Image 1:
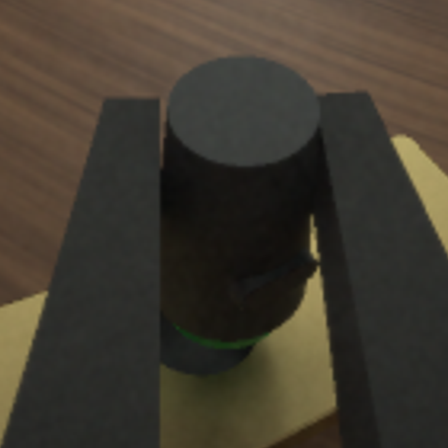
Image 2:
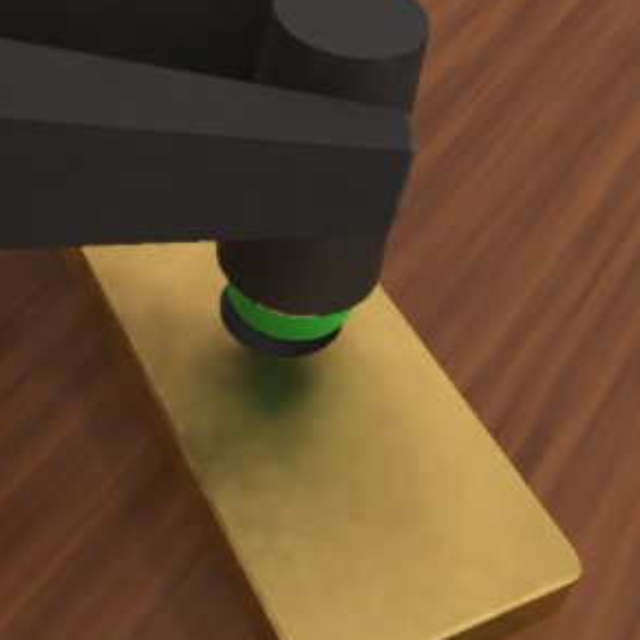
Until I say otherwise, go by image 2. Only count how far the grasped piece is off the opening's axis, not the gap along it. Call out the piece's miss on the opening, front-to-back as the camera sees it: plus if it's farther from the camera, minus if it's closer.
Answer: -3.3 mm
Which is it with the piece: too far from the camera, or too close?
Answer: Too close to the camera, 3.3 mm.
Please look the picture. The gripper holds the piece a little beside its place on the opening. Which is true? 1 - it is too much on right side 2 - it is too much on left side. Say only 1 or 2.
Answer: 1
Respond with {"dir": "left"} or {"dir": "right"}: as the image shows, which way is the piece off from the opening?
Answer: {"dir": "right"}
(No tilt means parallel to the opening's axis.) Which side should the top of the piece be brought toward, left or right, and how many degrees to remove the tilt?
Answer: Left, 2°
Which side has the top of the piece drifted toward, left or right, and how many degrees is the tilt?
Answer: Right, 2°
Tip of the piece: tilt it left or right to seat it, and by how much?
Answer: Right by 2°
